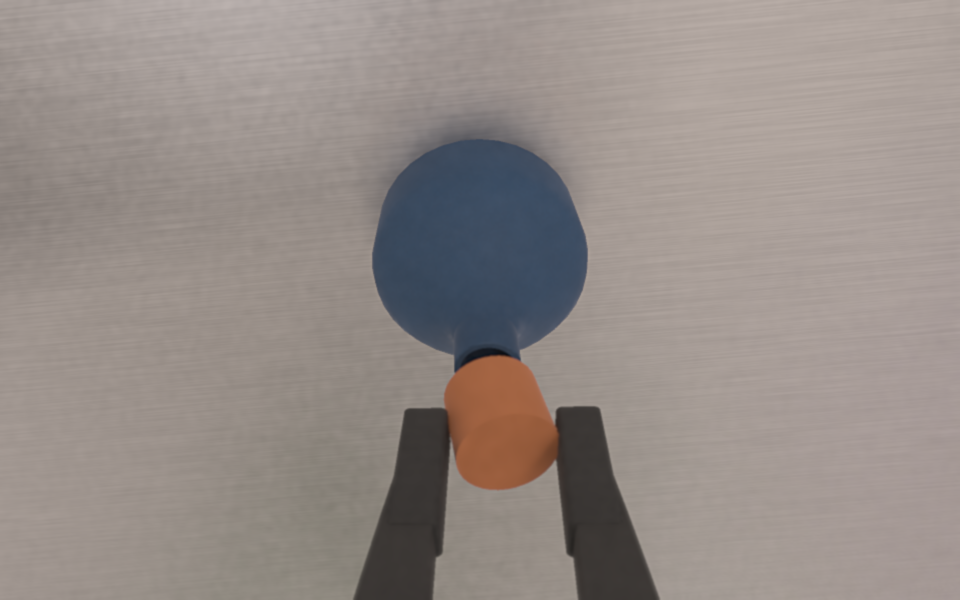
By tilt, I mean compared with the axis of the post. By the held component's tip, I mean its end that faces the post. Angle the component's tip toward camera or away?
toward
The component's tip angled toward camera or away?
away
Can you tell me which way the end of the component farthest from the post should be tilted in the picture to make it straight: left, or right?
Left
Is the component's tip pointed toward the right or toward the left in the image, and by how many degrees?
Toward the left, 9°
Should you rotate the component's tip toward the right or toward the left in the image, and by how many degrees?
Toward the right, 9°
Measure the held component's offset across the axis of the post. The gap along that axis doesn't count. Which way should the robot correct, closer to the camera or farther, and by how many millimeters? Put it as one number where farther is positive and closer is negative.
+1.0 mm
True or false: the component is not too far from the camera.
True
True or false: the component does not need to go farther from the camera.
False
